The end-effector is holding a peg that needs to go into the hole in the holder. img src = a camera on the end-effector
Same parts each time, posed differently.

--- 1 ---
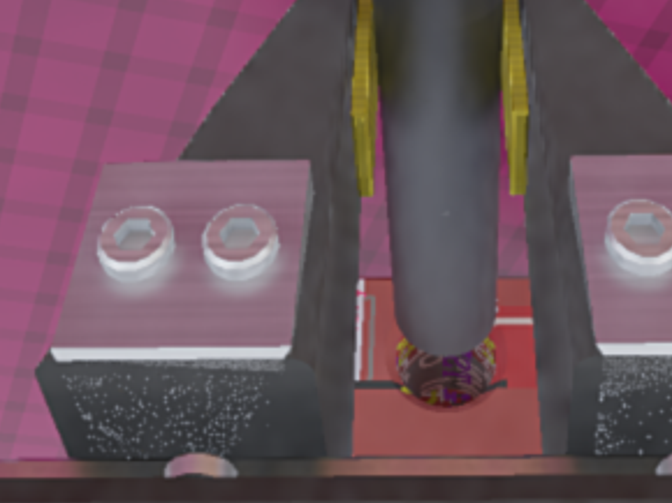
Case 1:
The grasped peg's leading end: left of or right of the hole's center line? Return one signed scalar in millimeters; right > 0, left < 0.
0.0
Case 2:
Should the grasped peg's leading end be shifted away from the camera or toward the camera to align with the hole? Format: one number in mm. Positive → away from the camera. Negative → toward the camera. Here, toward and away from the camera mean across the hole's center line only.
-0.1
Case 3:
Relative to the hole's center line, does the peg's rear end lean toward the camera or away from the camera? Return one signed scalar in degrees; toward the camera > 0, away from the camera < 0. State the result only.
0
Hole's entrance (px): (446, 351)

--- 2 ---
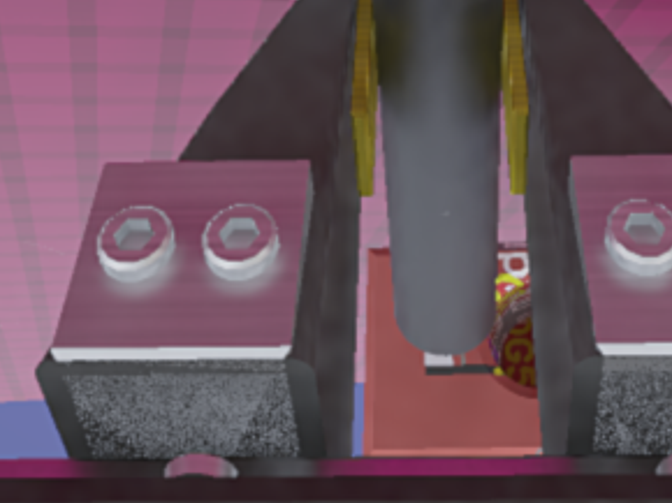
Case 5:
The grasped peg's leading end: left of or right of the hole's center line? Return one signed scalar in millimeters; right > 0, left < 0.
-12.4
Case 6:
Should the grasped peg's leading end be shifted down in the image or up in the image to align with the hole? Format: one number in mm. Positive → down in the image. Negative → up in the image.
0.8
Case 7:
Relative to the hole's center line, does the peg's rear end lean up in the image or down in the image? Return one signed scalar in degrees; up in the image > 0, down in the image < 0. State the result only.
19
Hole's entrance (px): (536, 331)

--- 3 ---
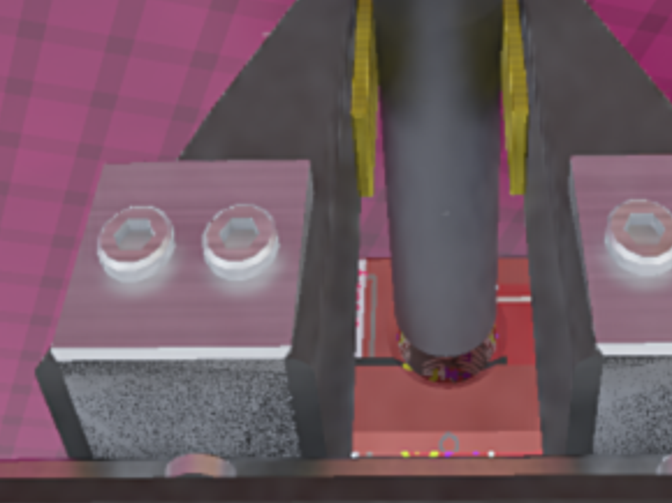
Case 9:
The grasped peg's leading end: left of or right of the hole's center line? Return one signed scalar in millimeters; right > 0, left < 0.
-0.1
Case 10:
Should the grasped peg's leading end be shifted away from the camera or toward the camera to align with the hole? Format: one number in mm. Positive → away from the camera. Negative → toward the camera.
3.0
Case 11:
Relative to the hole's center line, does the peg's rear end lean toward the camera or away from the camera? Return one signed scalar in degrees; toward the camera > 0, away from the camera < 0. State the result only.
0
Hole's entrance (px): (446, 329)

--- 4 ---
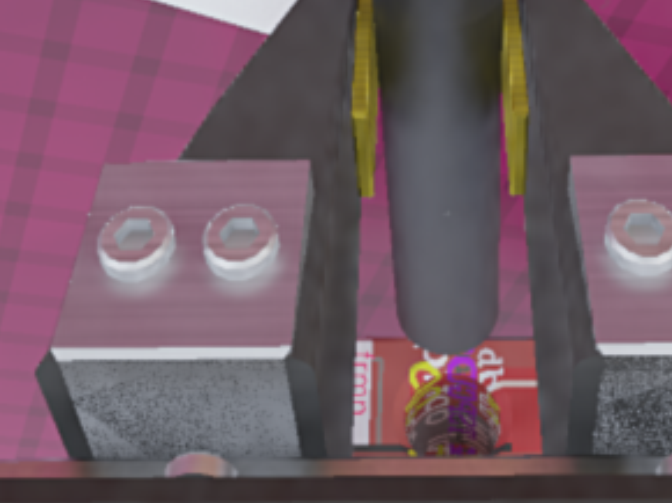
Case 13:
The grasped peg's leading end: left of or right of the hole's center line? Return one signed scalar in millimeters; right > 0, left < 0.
-0.3
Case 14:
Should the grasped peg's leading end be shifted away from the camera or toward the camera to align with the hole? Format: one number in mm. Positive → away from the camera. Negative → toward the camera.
-2.9
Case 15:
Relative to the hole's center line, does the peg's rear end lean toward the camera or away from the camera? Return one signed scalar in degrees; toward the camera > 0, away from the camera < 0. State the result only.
0
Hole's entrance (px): (452, 414)

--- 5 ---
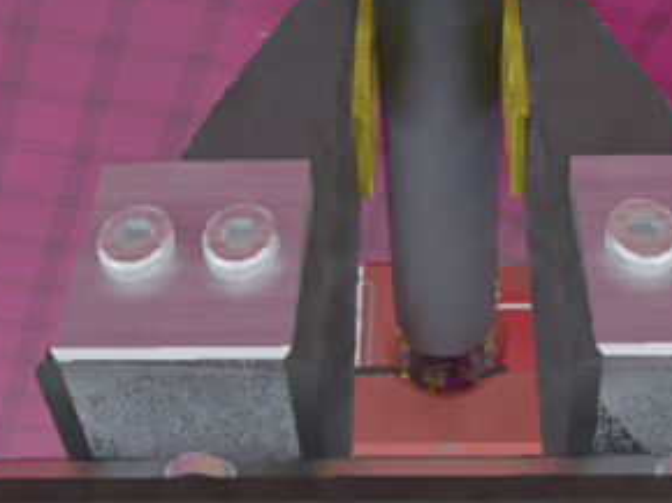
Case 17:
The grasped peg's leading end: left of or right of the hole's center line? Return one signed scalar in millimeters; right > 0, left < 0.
0.0
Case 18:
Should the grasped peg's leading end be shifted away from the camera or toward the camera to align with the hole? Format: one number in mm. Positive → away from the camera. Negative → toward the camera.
0.0
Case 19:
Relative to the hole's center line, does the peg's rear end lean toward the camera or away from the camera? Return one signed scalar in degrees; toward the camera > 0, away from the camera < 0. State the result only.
0
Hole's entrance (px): (446, 336)

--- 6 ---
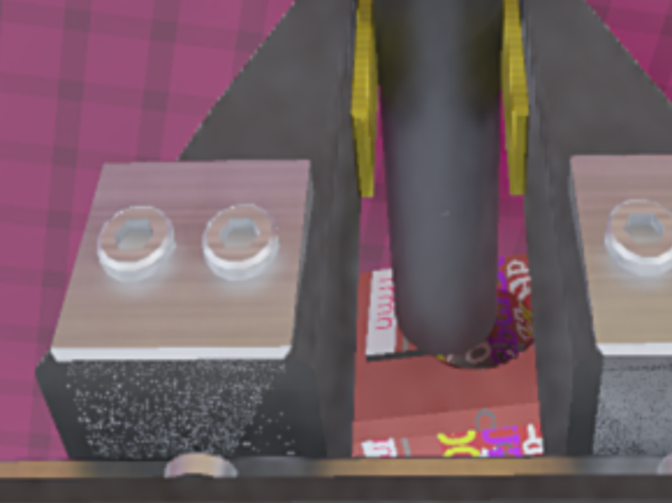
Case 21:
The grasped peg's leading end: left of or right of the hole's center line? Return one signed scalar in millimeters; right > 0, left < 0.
-4.8
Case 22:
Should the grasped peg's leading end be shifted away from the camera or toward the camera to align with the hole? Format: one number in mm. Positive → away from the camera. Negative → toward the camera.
1.6
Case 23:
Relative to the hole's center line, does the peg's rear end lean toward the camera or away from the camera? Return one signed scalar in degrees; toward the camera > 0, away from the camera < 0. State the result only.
14
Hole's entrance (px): (480, 318)

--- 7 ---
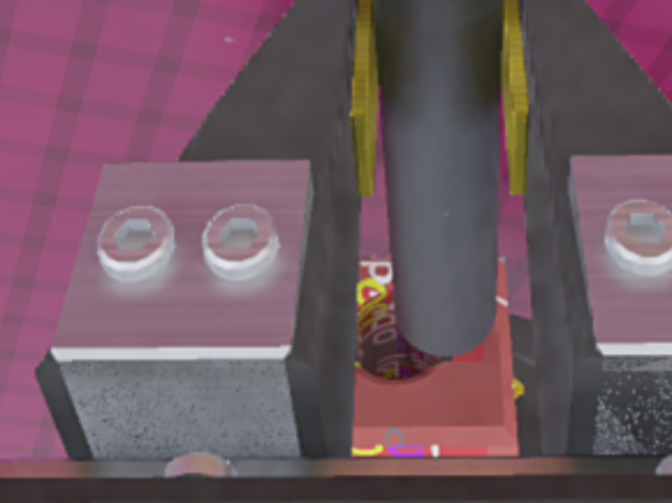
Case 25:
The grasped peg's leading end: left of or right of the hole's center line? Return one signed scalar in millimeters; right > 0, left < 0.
7.6
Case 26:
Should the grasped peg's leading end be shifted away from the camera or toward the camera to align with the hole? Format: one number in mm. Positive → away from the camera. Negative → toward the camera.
6.0
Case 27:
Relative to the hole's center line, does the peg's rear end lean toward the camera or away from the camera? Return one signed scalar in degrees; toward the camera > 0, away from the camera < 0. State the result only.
0
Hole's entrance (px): (395, 327)

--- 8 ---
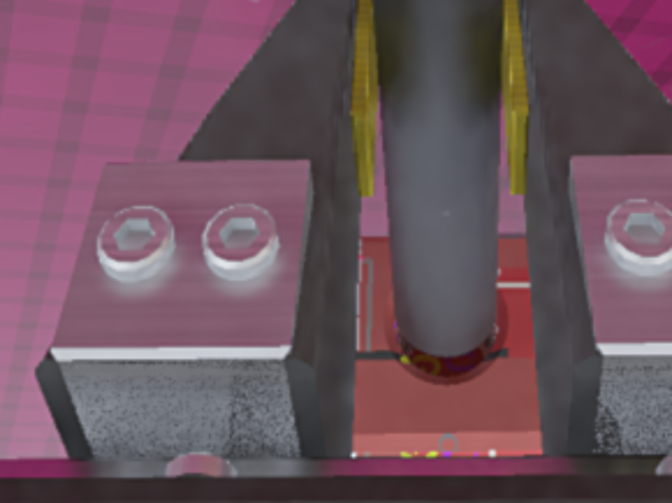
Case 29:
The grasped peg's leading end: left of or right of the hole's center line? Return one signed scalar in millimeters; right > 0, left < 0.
0.1
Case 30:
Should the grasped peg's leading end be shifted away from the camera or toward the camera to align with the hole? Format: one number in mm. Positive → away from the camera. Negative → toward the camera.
0.0
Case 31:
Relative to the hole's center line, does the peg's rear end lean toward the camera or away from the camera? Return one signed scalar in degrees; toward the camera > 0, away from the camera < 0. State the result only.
-10
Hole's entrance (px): (445, 318)
